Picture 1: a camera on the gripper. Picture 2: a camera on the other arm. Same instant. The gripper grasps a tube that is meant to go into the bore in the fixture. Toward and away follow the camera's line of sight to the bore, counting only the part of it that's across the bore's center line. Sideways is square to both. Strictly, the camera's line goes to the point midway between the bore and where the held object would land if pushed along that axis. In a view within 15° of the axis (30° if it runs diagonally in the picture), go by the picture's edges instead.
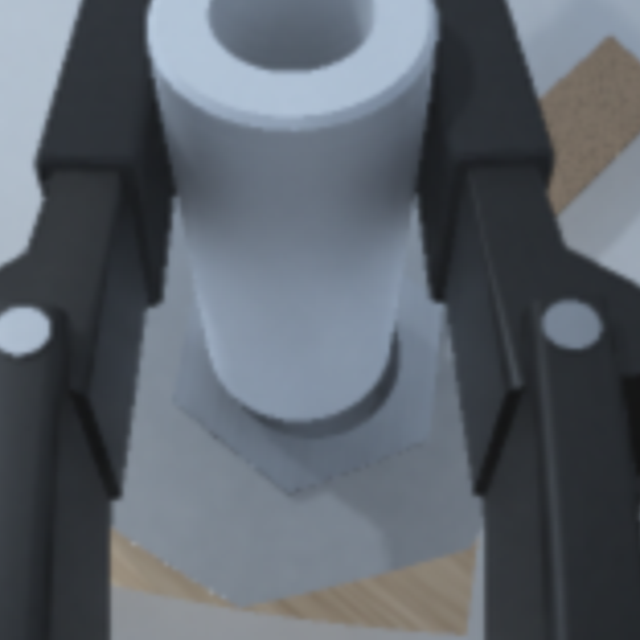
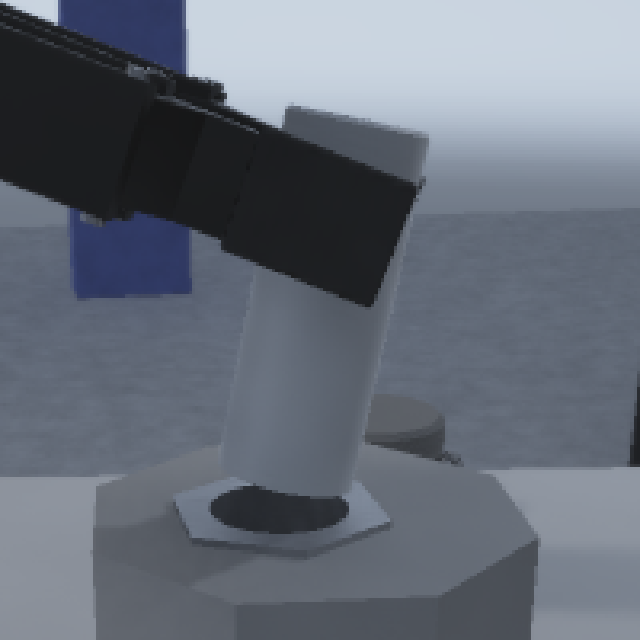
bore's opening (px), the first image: [312, 352]
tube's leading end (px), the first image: [299, 337]
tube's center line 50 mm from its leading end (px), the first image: [295, 150]
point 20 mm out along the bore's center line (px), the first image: [326, 318]
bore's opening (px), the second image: [279, 507]
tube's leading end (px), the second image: [285, 474]
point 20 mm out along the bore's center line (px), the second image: [280, 416]
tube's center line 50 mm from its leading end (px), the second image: [334, 236]
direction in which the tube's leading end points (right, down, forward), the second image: [-0.20, 0.93, 0.30]
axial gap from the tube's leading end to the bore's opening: 6.6 mm
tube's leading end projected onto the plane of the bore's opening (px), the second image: [284, 503]
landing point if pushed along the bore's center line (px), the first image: [295, 347]
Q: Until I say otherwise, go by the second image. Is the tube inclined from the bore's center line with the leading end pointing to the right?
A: no
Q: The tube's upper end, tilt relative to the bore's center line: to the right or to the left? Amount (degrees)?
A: right, 11 degrees
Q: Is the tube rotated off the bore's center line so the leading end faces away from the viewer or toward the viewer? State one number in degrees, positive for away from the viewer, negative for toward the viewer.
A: -4
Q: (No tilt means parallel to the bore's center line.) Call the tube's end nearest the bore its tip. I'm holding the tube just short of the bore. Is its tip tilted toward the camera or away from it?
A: Toward the camera.
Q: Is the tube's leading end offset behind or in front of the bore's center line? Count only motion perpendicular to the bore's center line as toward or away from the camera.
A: behind
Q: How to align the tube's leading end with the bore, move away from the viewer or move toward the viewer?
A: toward
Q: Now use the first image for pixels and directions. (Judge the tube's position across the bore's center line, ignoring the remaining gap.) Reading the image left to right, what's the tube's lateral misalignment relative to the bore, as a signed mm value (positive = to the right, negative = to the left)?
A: -2.8 mm
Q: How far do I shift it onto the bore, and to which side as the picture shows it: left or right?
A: 2.8 mm to the right
